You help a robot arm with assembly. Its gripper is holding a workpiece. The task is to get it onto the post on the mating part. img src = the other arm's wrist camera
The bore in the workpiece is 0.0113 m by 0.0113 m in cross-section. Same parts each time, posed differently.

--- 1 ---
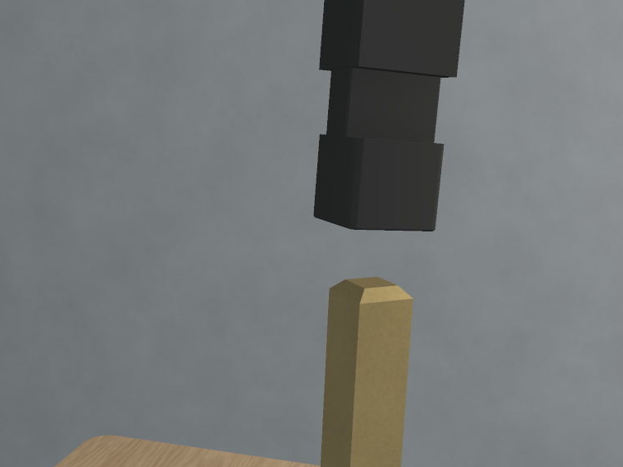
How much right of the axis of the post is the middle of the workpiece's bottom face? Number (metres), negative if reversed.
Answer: -0.0004
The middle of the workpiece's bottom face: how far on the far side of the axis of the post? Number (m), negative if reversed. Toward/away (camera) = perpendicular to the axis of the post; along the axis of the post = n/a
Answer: 0.0027
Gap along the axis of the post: 0.0098 m

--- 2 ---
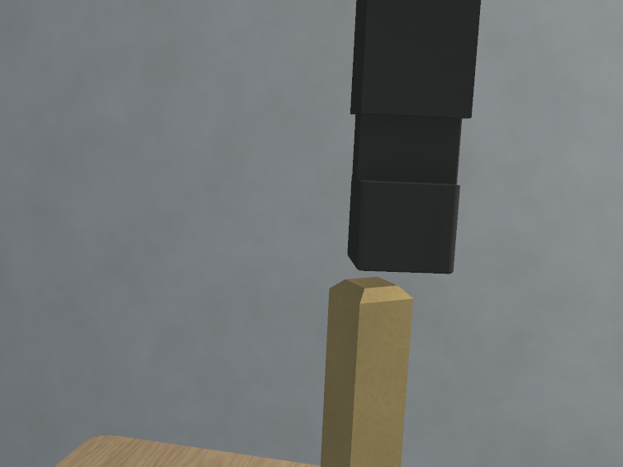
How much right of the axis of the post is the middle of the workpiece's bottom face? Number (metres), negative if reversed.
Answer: 0.0044
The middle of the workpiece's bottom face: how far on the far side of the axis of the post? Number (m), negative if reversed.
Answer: 0.0029
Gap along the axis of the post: 0.0029 m

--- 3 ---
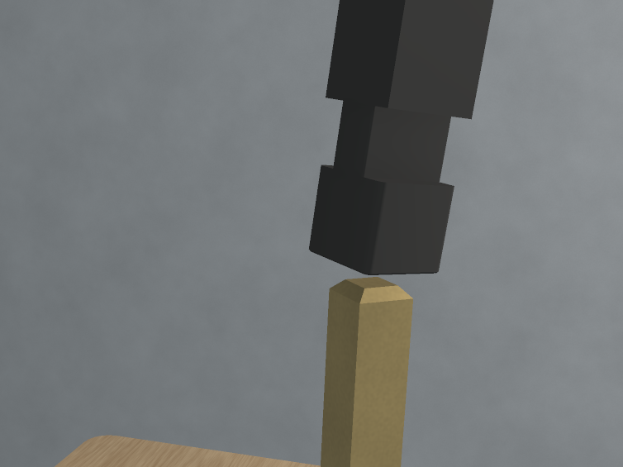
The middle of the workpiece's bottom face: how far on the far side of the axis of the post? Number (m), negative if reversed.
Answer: -0.0032
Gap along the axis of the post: 0.0044 m

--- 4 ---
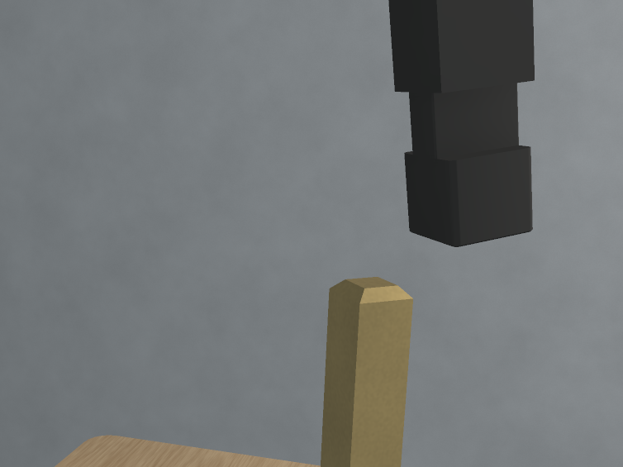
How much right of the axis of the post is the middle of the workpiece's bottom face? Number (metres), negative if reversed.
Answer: 0.0165
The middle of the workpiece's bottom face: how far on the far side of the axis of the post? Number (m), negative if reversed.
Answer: 0.0096
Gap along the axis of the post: 0.0084 m

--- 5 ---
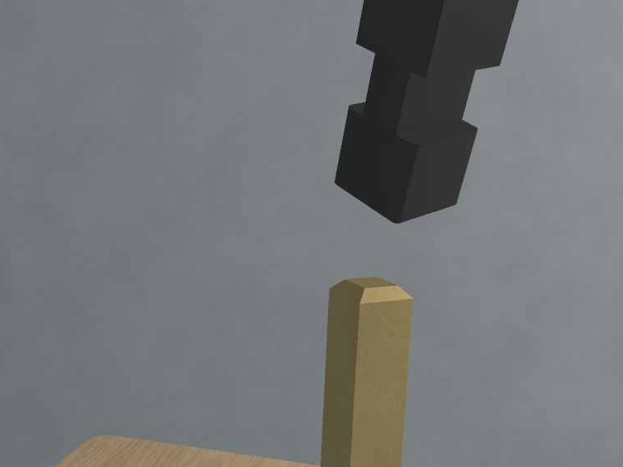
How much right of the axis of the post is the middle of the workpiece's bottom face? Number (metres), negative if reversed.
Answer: 0.0032
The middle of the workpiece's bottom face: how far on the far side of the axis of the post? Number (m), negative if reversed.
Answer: 0.0080
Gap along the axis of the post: 0.0146 m

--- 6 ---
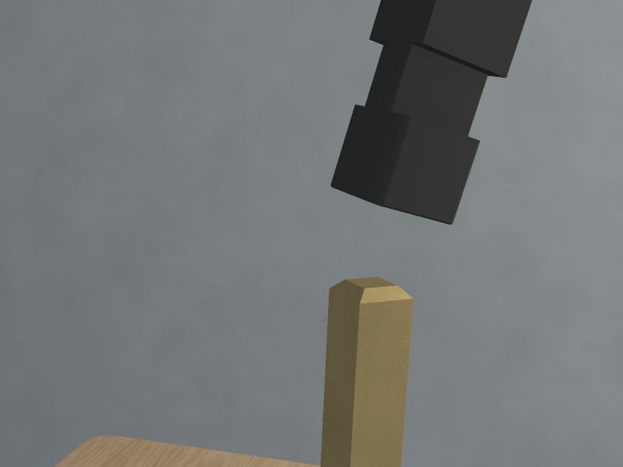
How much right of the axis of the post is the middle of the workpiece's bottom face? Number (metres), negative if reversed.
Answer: 0.0024
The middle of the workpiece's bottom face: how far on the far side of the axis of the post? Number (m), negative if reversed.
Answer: 0.0016
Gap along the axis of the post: 0.0133 m

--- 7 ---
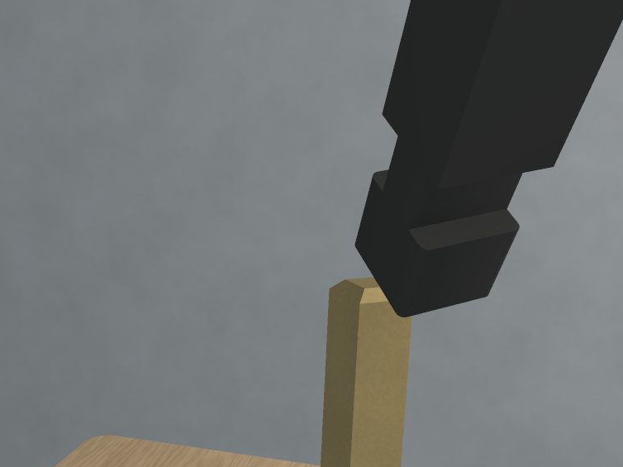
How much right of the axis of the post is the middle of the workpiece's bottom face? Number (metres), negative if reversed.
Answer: 0.0079
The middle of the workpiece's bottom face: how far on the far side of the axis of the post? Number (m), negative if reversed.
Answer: -0.0121
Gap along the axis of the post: 0.0055 m
